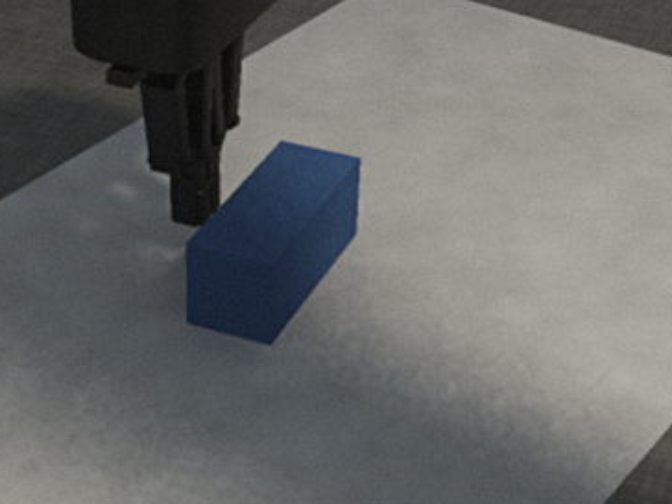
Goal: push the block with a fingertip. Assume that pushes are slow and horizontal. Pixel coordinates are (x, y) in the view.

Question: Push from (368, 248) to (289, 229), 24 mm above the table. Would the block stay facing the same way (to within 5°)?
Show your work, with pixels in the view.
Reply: In the view, it goes mostly left.
The center of mass is at (276, 238). Projected to the push's height, it's at (276, 225).
The push's line passes through the center of mass.
Pushing left, through the center of mass, slides it with almost no turn.
Answer: Yes
